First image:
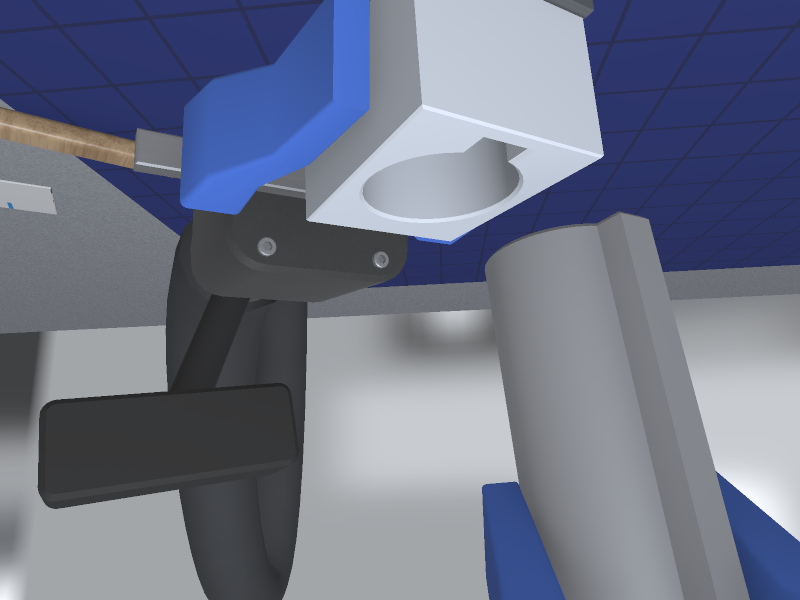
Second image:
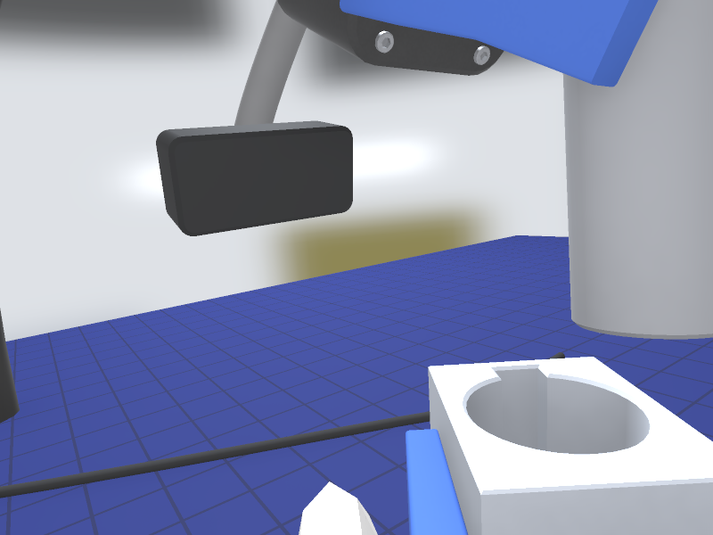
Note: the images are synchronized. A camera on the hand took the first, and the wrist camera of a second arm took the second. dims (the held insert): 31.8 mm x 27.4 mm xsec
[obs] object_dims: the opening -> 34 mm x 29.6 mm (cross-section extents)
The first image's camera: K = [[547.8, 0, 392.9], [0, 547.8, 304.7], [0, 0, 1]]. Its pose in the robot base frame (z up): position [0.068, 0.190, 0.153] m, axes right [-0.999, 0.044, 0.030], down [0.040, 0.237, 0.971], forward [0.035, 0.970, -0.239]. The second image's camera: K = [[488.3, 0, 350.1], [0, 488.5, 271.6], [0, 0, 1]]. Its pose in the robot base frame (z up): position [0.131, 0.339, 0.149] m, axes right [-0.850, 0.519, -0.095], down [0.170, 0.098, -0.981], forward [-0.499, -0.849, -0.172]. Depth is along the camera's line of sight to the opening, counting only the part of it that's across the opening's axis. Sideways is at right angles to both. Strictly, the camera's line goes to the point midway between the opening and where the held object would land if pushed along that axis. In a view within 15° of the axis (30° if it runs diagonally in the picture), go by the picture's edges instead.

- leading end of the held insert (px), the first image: (554, 253)
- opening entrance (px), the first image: (440, 192)
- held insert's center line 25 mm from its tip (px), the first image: (581, 381)
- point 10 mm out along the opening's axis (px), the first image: (444, 242)
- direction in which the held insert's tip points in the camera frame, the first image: [-0.10, -0.95, 0.30]
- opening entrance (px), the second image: (552, 406)
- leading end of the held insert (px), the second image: (652, 323)
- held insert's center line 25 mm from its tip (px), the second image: (649, 187)
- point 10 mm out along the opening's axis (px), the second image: (552, 352)
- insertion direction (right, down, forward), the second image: [0.06, 0.98, 0.18]
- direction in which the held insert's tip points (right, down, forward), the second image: [0.07, 0.99, 0.08]
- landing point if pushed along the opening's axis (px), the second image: (649, 384)
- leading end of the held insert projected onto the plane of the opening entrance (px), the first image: (547, 196)
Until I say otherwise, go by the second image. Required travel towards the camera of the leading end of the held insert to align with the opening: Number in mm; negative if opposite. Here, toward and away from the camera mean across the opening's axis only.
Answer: 16
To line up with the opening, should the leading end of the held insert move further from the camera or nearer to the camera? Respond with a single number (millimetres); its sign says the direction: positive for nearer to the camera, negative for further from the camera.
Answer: 16
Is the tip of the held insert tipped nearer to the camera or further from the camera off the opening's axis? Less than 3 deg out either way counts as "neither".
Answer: nearer
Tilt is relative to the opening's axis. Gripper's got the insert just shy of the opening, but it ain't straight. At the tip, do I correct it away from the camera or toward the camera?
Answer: Away
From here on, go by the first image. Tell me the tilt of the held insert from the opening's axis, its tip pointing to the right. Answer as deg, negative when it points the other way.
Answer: -3
